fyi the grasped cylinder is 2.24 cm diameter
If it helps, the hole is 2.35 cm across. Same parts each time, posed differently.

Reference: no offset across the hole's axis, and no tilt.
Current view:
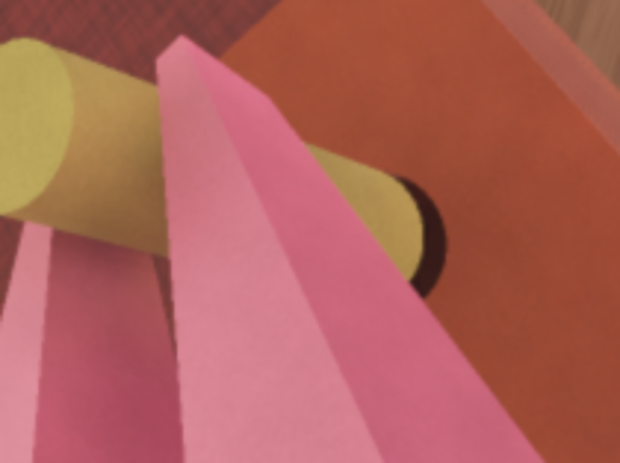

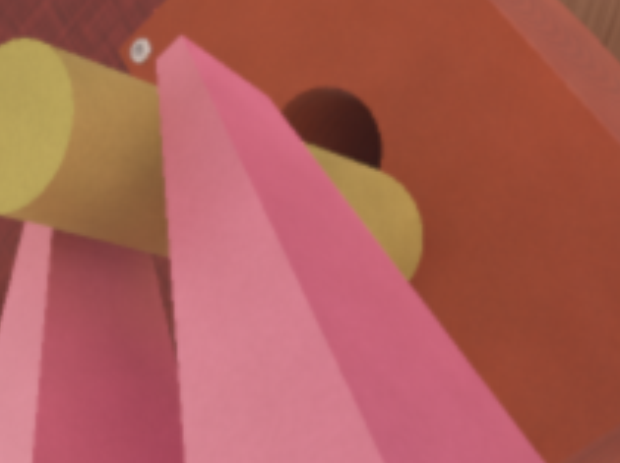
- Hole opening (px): (322, 151)
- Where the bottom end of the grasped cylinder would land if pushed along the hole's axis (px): (361, 235)

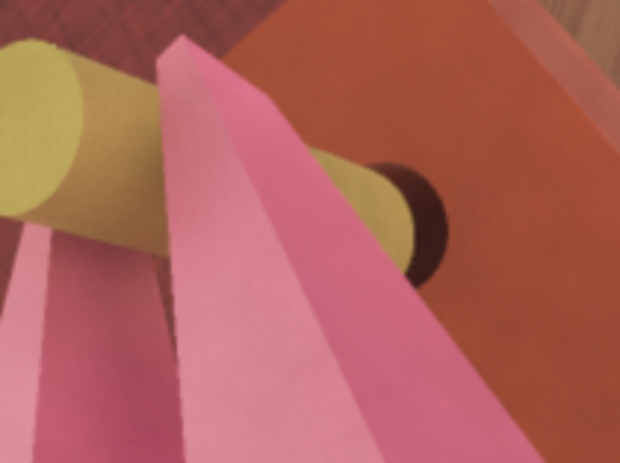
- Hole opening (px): (384, 227)
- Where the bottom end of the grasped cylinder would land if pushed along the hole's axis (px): (396, 247)

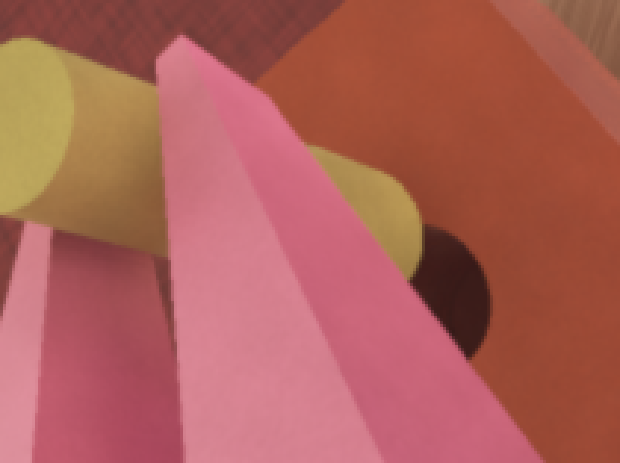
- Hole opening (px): (417, 298)
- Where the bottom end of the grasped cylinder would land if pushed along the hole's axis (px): (367, 237)

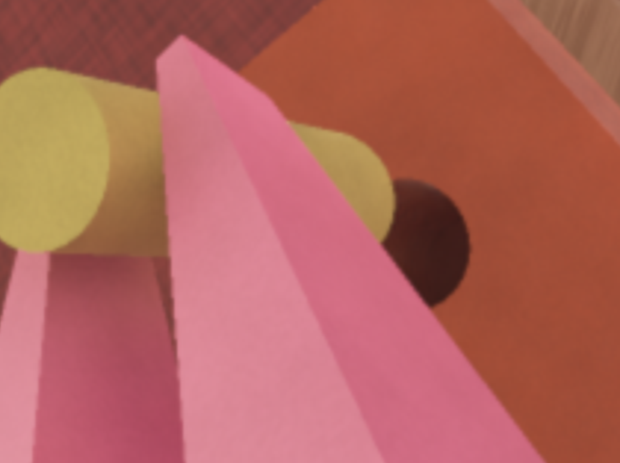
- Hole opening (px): (404, 243)
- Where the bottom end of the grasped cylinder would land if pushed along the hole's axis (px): (384, 219)

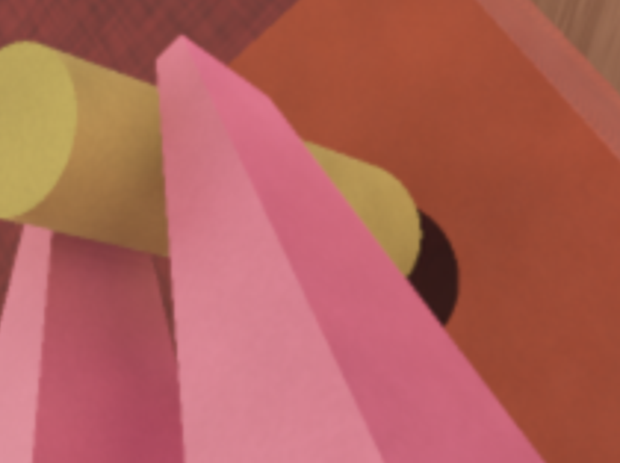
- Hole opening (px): (388, 273)
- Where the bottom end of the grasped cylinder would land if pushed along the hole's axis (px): (356, 230)

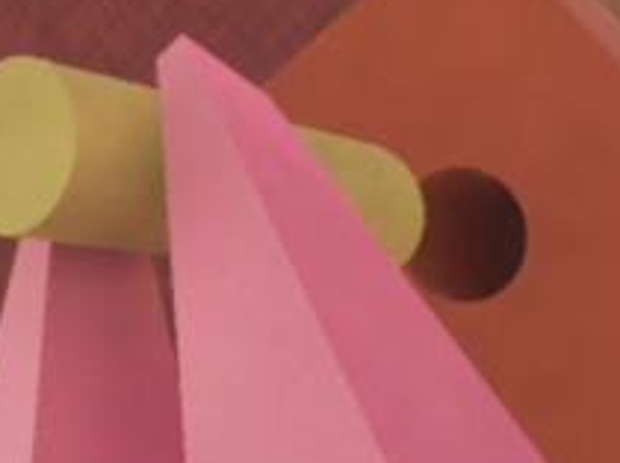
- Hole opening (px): (459, 232)
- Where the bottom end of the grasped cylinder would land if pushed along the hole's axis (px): (427, 235)

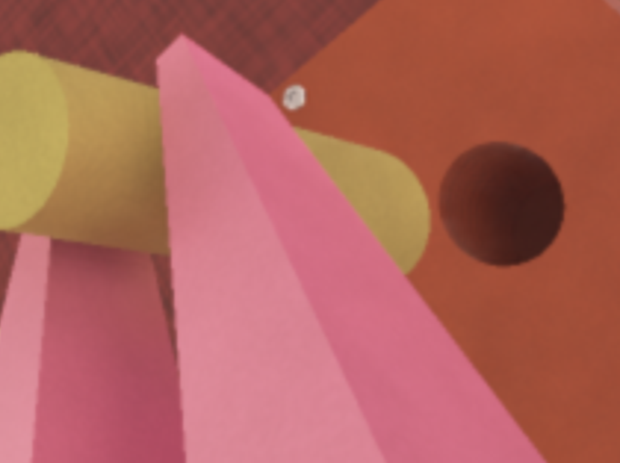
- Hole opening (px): (498, 202)
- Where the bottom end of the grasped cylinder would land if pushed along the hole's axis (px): (477, 261)
